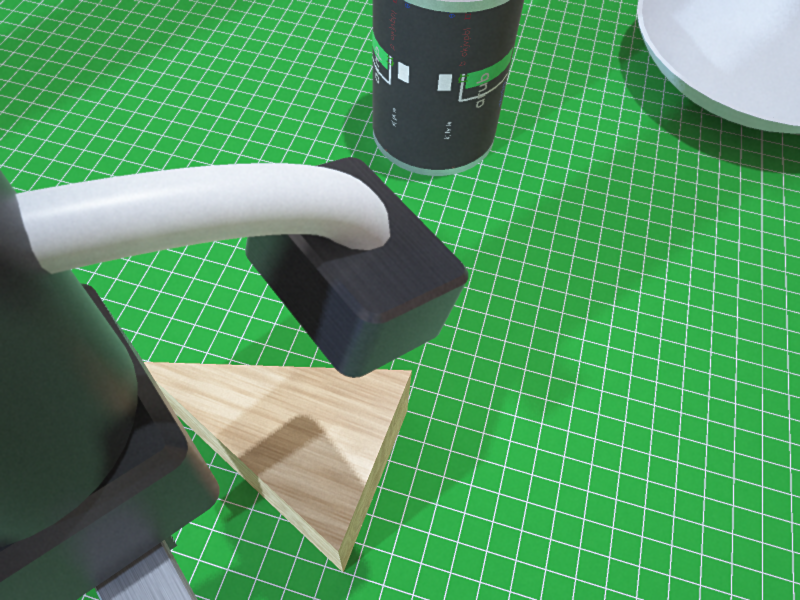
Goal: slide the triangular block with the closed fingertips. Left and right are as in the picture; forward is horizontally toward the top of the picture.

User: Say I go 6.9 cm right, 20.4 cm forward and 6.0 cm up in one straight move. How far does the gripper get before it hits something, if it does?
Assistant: About 3.6 cm
